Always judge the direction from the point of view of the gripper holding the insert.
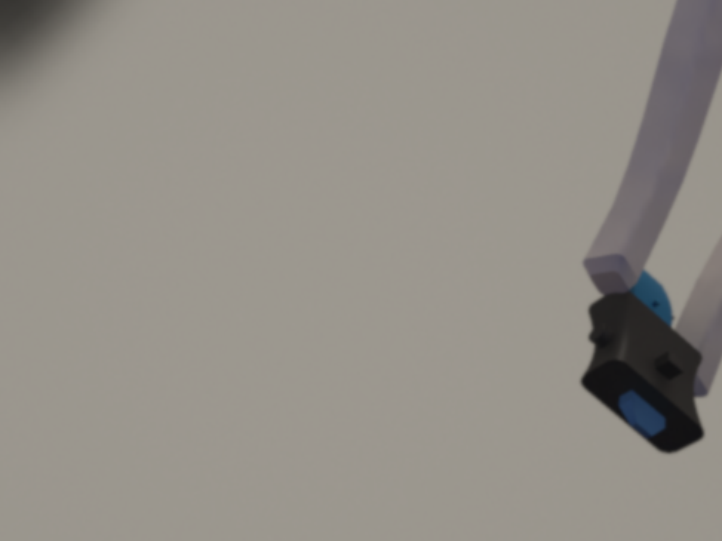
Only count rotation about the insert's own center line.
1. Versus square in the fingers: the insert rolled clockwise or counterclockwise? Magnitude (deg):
16 degrees clockwise
